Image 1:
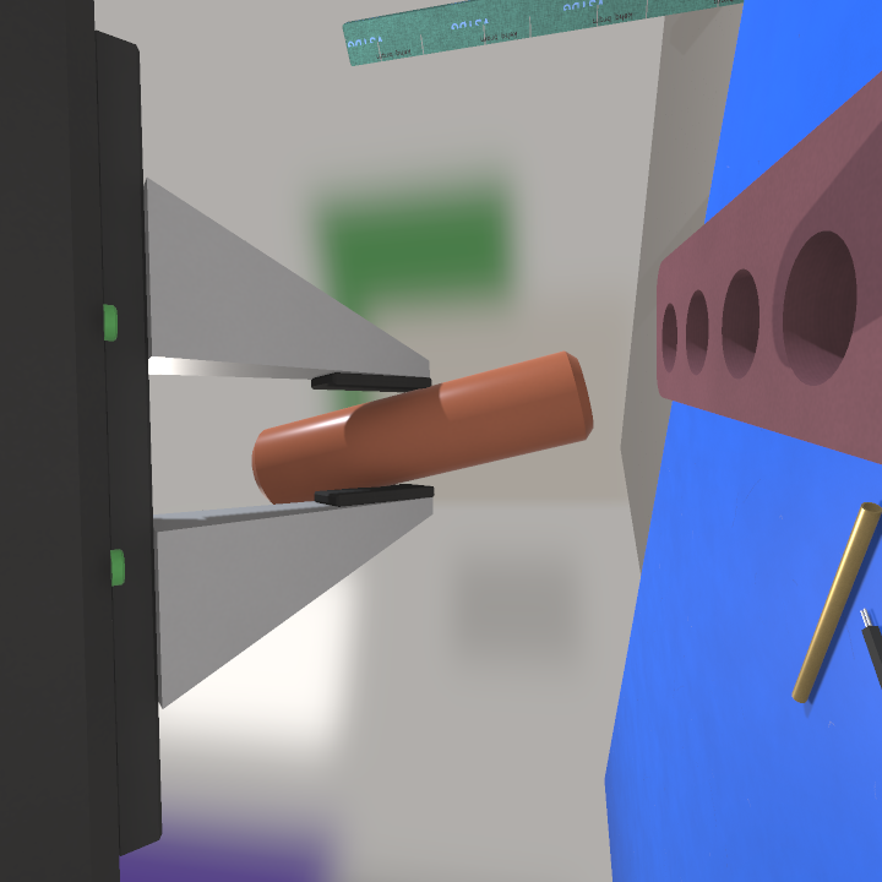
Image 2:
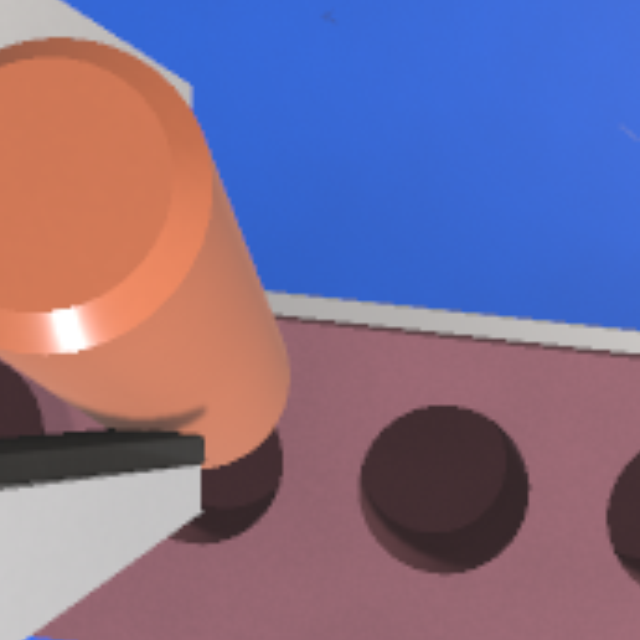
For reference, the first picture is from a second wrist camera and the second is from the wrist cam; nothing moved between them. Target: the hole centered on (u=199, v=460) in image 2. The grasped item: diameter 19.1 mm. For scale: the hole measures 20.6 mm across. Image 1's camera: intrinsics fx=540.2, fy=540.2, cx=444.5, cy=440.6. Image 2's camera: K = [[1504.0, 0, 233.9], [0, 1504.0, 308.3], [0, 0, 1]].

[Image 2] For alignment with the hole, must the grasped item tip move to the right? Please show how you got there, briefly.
Tip at [199, 379], hole at [199, 460]
Gap along the axis ≈ 28.7 mm
Pushed straight in, it lands at [226, 366]
Its miss has a component of 26.6 px to the right
Scale that way ≈ 8.07 px/mm
Offset = 26.6 / 8.07 = 3.3 mm
Answer: no

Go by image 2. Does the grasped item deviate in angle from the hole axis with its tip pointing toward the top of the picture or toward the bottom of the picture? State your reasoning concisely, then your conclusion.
Tip at [199, 379]
50 mm back along its center line: [113, 272]
If it were straight, that would be at [118, 417]
The difference has a component of 145.3 px toward the top of the picture
At about 14.02 px/mm, that's 145.3 / 14.02 = 10.4 mm
Its tail end leans asin(10.4 / 50) = 12° that way, so its tip points toward the bottom of the picture
Answer: down

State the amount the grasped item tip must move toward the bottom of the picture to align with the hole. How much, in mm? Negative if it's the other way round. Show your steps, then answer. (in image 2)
Tip at [199, 379], hole at [199, 460]
Gap along the axis ≈ 28.7 mm
Pushed straight in, it lands at [226, 366]
Its miss has a component of 94.7 px toward the top of the picture
Scale that way ≈ 8.11 px/mm
Offset = 94.7 / 8.11 = 11.7 mm
Answer: 11.7

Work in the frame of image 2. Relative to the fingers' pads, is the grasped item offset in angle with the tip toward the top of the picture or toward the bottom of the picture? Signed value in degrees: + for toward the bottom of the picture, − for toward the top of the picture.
12
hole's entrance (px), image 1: [738, 325]
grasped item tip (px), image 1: [584, 393]
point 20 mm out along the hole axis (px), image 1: [629, 331]
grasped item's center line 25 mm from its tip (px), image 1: [468, 421]
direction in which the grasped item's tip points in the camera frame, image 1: [0.96, -0.23, -0.18]
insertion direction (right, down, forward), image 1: [0.98, -0.02, -0.19]
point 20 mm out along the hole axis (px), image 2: [178, 480]
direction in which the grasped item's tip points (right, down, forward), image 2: [0.10, 0.20, 0.97]
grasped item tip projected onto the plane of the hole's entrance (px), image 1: [733, 387]
